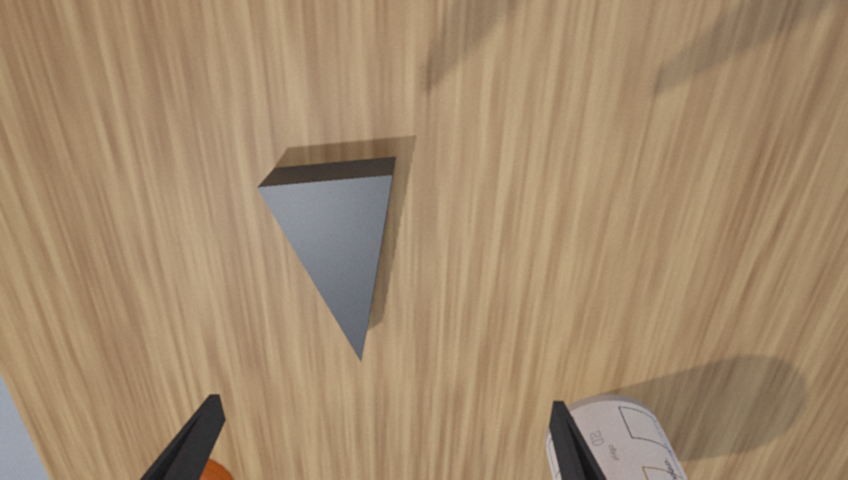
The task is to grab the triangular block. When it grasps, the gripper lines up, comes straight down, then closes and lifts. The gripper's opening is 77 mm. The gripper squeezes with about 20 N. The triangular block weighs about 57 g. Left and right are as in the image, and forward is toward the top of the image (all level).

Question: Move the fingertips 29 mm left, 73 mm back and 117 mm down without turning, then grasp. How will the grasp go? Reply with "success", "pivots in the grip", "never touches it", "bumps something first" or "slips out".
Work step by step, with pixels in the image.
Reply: Open fingertips: (278, 340) and (428, 342)
Their height above the table: 10 mm
Way in: clear.
The fingers overlap it by 15 mm from their tips.
Width at the pads: 3 mm
Once gripped, the pads press on it about 15° from head-on.
Weight: about 57 g
Center of mass: (342, 236), 59 mm horizontally from the middle of where it's gripped
The pads can hold that.
Answer: success
